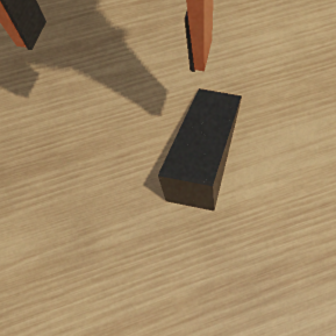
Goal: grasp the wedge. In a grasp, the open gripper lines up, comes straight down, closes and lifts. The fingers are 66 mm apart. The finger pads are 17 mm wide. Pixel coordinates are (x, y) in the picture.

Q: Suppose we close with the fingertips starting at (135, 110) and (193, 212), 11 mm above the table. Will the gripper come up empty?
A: Yes.
